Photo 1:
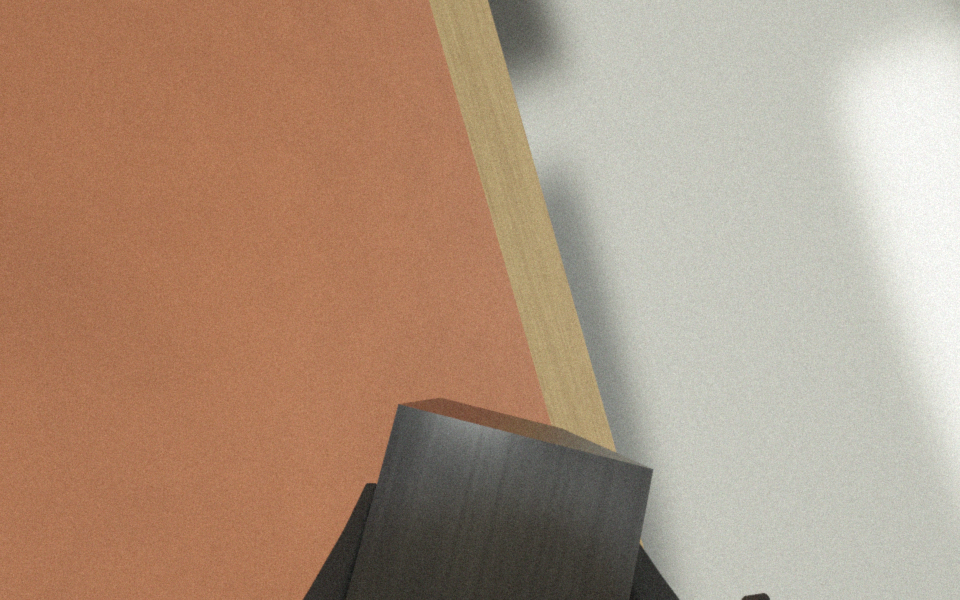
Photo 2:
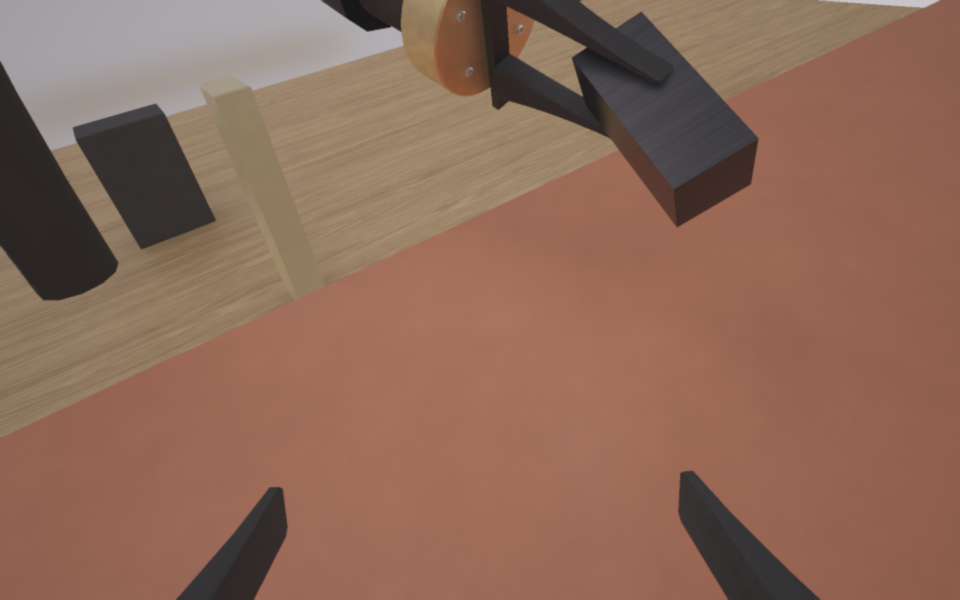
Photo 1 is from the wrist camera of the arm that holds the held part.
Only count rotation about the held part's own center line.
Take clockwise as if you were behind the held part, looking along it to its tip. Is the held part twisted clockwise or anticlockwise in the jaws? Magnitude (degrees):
16° clockwise

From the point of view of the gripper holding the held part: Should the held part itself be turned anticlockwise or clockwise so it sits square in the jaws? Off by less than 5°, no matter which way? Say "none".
Anticlockwise

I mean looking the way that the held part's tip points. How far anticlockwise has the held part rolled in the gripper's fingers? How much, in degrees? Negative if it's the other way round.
-16

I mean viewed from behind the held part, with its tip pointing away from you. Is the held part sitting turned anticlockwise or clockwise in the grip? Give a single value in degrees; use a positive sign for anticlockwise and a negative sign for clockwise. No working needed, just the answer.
-16
